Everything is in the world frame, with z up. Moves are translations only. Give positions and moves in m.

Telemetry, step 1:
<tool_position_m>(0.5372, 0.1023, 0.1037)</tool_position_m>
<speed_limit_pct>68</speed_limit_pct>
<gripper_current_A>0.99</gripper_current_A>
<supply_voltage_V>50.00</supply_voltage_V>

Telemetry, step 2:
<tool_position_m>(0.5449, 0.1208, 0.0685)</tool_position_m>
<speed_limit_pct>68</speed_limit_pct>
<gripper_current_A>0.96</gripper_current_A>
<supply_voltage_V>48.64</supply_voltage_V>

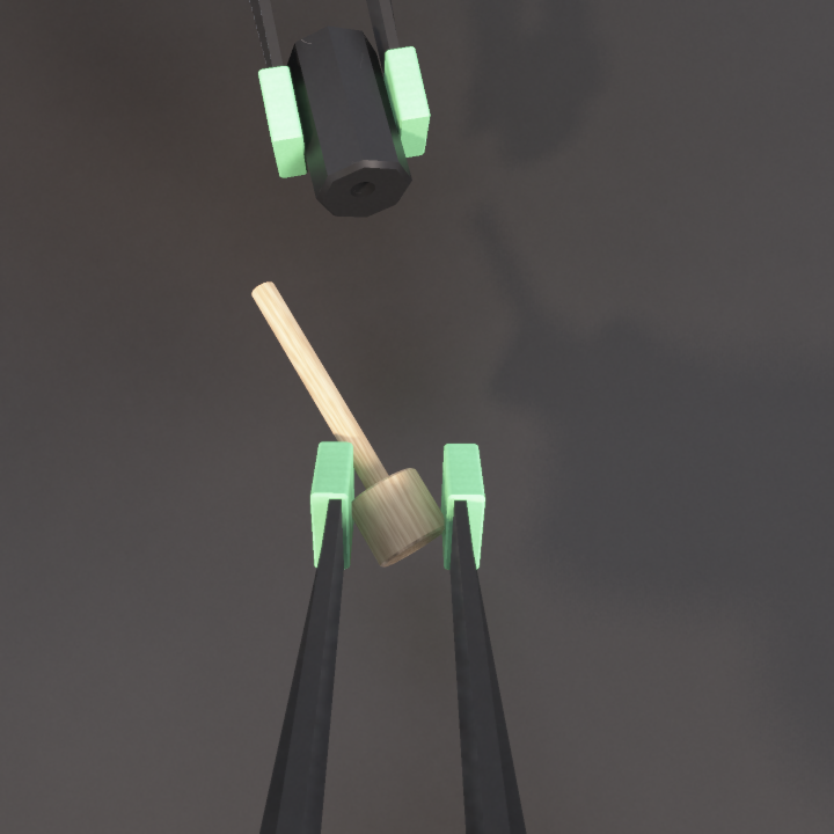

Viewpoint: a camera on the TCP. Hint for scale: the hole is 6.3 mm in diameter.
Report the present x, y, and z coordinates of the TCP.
(0.5449, 0.1208, 0.0685)
